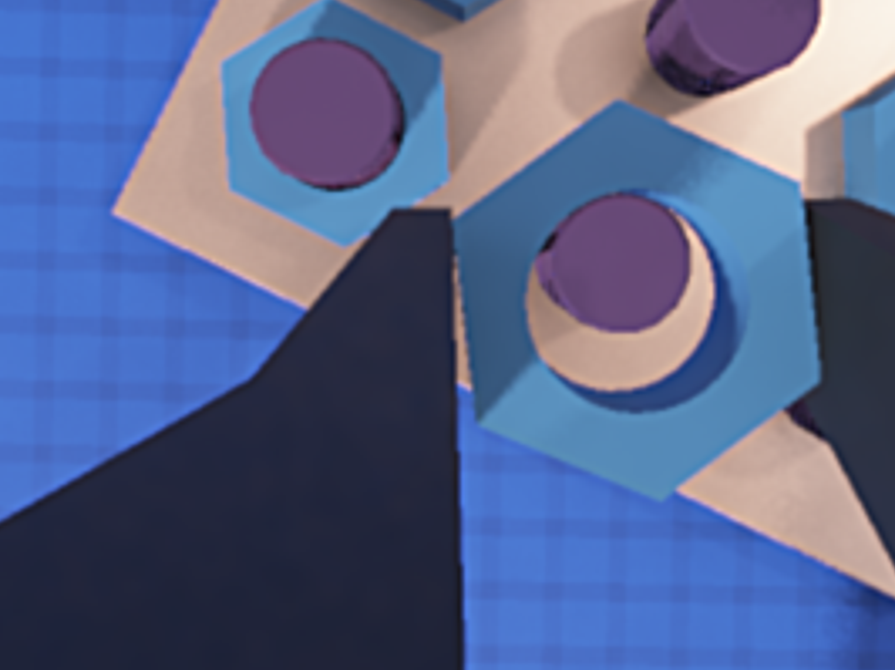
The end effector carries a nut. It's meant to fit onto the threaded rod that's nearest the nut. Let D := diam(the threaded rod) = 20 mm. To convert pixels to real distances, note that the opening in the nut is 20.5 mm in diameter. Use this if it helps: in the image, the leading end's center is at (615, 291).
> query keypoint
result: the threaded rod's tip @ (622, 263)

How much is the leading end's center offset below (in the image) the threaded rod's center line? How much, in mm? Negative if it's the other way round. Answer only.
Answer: 1.4
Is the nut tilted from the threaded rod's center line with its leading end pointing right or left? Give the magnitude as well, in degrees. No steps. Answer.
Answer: 0 degrees
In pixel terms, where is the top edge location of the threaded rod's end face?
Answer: (622, 196)
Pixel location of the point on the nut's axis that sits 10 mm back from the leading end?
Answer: (628, 297)
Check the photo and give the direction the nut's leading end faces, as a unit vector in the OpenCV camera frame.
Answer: [-0.10, -0.05, 0.99]
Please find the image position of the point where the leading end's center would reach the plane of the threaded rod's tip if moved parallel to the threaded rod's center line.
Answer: (575, 274)
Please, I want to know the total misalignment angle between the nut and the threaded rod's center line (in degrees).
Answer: 0
